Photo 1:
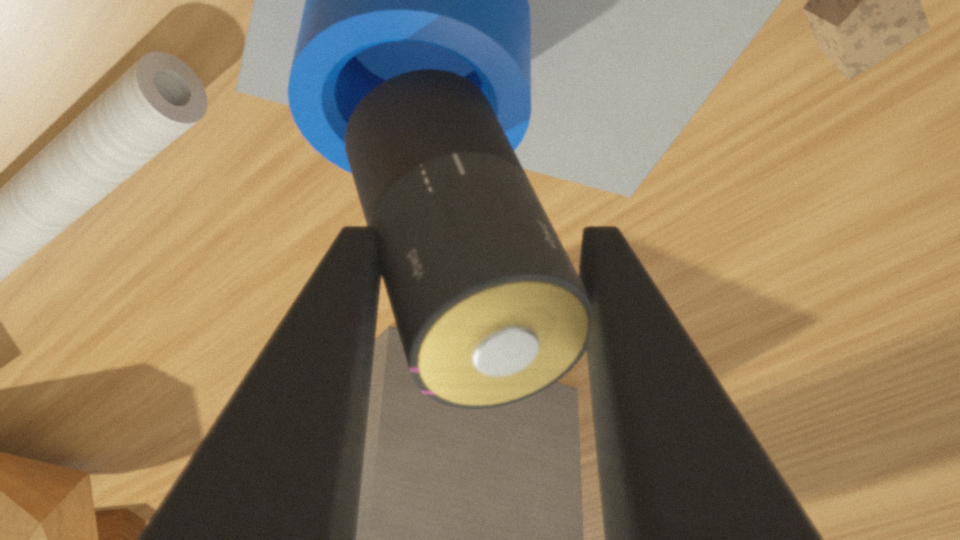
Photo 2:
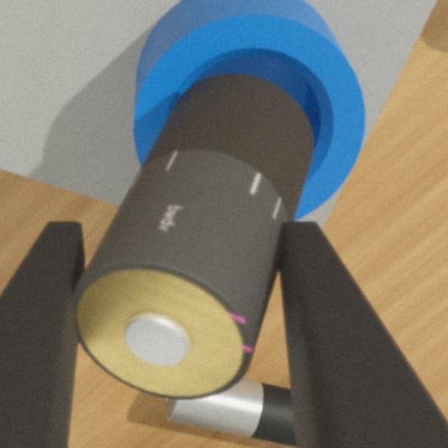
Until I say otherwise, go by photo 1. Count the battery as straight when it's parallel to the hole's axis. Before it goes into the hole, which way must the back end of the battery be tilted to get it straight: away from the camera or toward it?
The back end must be tilted 12.5° away from the camera.

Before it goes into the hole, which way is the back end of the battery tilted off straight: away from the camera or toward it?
The back end is tilted 12.5° toward the camera.

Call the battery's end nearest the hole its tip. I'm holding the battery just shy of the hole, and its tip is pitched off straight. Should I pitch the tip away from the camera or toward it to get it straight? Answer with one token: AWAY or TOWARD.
TOWARD

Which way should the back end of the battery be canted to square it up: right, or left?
It should be canted left.

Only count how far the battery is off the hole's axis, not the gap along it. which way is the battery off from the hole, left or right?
right
